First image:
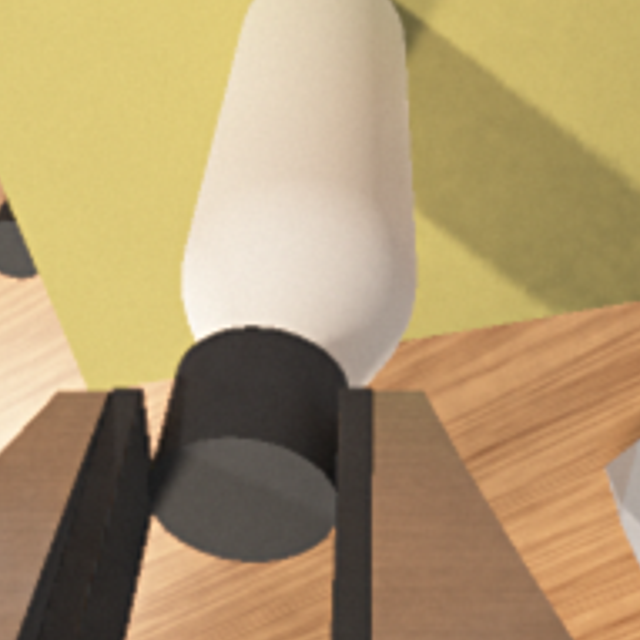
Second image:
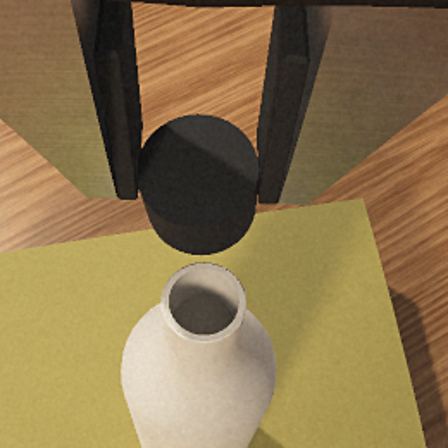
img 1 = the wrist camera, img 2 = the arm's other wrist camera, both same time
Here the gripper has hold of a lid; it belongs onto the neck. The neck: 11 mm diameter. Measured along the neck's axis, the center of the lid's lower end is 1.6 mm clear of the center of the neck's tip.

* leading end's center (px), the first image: [262, 387]
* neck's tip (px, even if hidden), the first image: [279, 493]
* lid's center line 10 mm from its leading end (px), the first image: [246, 481]
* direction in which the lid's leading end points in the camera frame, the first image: [0.05, -0.64, 0.77]
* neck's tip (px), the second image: [203, 301]
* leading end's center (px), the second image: [201, 203]
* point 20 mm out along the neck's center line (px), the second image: [208, 236]
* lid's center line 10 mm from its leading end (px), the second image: [198, 175]
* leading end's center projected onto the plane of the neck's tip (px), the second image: [201, 208]
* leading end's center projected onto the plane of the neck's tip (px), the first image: [264, 375]
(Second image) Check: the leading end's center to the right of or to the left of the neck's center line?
left
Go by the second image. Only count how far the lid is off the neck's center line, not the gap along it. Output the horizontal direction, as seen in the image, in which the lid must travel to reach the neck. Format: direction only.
right
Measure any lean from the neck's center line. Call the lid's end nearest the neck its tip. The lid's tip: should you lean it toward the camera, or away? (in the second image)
toward
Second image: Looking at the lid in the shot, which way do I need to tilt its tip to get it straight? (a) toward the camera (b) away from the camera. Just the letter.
a
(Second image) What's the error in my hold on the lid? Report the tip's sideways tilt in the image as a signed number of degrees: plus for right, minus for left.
3°
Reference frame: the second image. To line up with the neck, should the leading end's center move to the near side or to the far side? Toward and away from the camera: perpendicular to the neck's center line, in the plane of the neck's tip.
near side
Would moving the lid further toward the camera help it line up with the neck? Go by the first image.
No
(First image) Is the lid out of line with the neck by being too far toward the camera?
Yes
